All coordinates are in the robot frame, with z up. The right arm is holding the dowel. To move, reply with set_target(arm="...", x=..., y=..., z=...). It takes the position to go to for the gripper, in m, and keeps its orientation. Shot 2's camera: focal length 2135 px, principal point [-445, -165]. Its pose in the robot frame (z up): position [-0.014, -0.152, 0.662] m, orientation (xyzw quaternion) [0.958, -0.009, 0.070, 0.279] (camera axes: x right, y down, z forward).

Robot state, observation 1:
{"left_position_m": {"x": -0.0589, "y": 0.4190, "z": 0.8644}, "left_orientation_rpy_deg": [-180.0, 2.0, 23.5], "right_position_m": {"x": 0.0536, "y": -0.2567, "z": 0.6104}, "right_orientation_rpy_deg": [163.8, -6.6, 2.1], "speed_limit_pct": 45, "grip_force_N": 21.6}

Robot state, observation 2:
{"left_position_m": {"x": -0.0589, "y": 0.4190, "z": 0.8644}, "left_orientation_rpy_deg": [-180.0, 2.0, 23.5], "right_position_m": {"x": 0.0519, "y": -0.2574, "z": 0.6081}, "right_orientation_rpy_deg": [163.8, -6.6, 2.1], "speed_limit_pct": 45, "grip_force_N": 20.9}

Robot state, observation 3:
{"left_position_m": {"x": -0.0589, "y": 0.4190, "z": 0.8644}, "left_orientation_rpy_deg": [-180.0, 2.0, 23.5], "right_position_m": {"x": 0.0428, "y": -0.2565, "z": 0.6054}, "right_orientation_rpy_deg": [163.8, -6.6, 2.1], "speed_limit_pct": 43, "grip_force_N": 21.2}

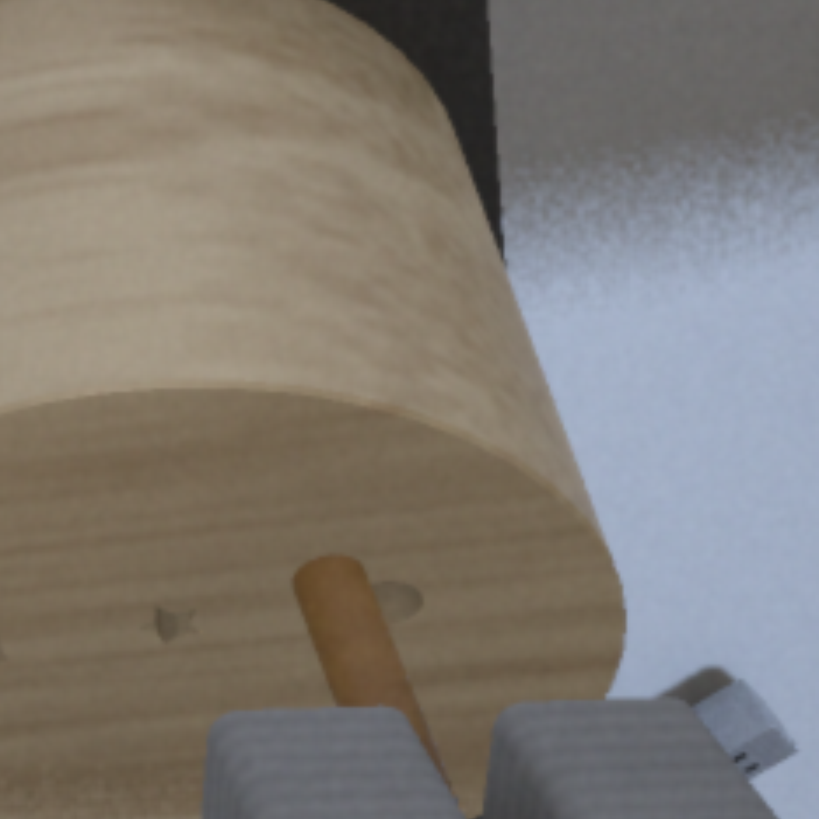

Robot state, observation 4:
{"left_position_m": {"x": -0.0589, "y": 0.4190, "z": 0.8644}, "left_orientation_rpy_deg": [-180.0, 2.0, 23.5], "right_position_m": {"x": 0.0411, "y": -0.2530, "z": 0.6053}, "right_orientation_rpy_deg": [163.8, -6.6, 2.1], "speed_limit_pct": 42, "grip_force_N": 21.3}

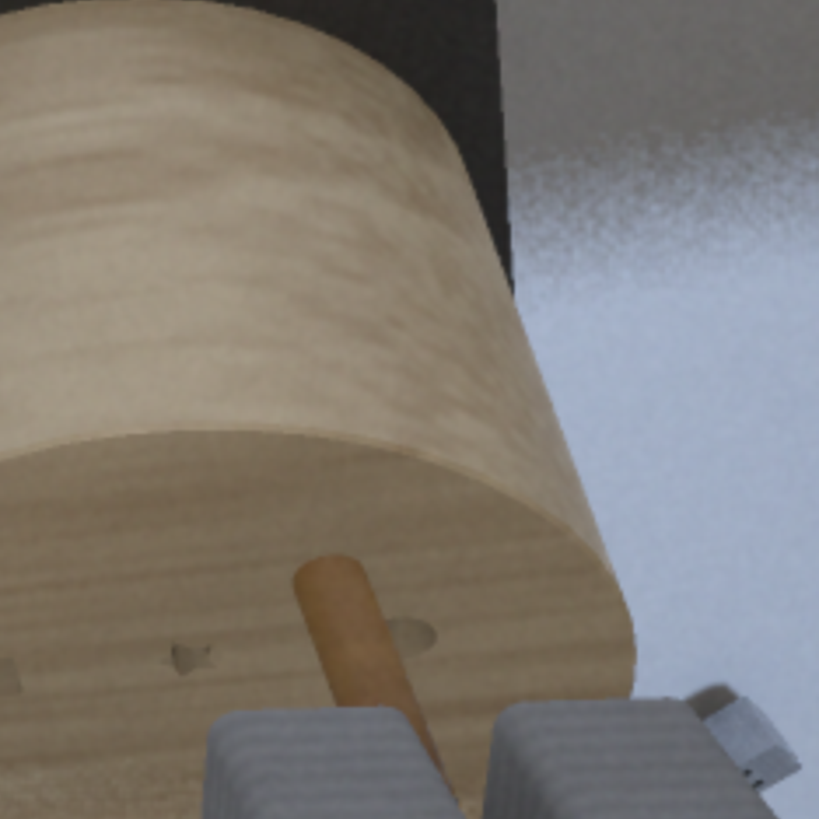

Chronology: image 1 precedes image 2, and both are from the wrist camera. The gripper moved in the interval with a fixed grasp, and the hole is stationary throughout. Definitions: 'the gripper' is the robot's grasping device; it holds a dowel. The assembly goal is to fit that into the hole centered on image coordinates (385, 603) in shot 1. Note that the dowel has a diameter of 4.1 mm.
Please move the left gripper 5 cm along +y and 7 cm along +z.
set_target(arm="left", x=-0.0589, y=0.4690, z=0.9344)
